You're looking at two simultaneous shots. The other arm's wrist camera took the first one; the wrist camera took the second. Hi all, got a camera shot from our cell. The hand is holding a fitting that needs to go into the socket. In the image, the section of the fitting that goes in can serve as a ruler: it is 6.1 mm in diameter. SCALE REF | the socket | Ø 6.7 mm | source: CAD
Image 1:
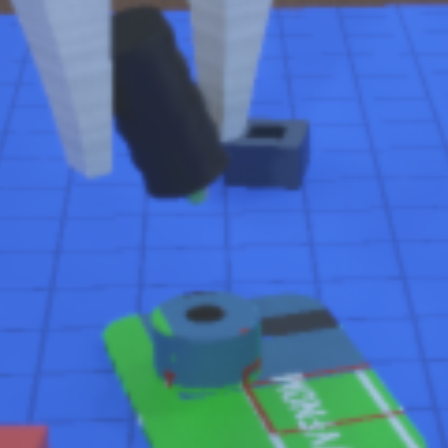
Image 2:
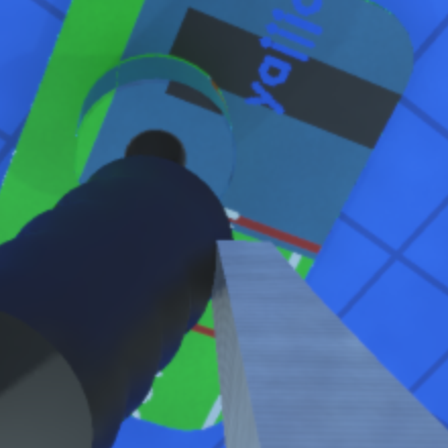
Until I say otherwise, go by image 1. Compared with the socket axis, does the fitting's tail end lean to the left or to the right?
left
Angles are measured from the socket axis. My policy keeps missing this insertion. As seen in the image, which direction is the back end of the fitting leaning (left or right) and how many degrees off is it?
Left, 19 degrees
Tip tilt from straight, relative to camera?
10° away from the camera.
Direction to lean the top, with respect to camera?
Away from the camera.
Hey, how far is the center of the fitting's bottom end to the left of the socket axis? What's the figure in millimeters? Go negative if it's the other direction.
+0.2
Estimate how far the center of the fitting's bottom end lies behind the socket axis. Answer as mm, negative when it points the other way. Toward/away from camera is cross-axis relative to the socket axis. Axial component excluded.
+2.9
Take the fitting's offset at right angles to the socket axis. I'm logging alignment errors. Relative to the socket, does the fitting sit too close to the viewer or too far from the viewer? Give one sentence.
It sits too far from the viewer.
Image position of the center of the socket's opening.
(205, 313)
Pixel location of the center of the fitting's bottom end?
(199, 198)
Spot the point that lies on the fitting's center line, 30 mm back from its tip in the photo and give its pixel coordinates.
(129, 48)
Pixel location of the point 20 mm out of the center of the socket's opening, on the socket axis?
(201, 206)
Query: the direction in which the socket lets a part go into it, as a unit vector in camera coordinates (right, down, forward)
[0.00, 0.87, 0.49]
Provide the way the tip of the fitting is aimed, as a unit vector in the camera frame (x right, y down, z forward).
[0.32, 0.71, 0.62]
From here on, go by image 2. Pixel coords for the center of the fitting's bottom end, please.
(173, 214)
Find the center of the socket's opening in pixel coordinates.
(155, 158)
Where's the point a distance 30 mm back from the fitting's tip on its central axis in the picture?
(13, 381)
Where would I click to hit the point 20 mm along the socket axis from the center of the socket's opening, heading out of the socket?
(157, 237)
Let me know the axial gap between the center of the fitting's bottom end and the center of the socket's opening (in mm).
20.2 mm
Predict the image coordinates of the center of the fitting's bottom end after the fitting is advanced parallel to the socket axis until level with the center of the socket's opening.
(168, 138)
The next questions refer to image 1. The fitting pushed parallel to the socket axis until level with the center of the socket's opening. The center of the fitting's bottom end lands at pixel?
(203, 306)
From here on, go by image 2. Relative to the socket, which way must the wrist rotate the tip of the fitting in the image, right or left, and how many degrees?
Left, 21 degrees
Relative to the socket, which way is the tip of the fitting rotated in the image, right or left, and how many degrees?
Right, 21 degrees
